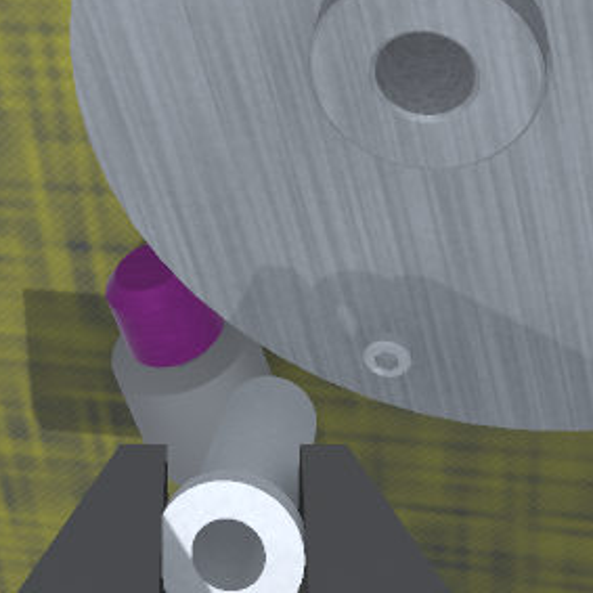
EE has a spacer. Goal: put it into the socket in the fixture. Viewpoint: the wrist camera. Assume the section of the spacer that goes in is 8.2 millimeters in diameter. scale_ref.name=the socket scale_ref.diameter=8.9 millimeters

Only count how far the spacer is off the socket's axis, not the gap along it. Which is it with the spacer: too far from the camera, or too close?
Too far from the camera, 27.4 mm.

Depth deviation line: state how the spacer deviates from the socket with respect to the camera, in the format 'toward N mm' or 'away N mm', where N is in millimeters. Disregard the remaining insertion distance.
away 27.4 mm

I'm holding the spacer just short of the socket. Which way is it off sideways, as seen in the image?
Left.

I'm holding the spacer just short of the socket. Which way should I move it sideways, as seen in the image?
Right.

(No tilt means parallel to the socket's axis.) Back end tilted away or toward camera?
toward

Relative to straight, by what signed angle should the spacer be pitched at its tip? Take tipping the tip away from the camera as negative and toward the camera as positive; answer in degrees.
+26°

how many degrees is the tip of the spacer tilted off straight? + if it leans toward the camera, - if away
-26°
